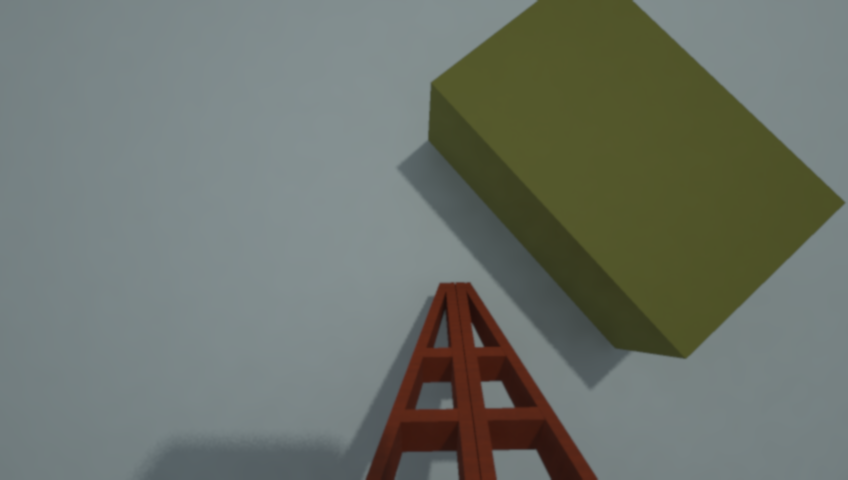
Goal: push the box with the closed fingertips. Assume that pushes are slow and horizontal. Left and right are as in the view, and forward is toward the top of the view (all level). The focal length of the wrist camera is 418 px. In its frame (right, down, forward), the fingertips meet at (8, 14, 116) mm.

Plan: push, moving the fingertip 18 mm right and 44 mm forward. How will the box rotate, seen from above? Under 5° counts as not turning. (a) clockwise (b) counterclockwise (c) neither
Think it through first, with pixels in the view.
The push goes from (454, 291) to (512, 141).
In the view, it goes mostly up.
The center of mass is at (603, 166). Projected to the push's height, it's at (589, 177).
The push's line passes left of the center of mass.
Pushing up, left of the center of mass, turns it clockwise.
Answer: a

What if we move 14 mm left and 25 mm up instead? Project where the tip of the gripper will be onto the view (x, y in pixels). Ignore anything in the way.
(400, 283)

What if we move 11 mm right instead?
(494, 291)

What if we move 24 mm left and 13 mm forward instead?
(369, 244)

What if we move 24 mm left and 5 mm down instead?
(369, 292)
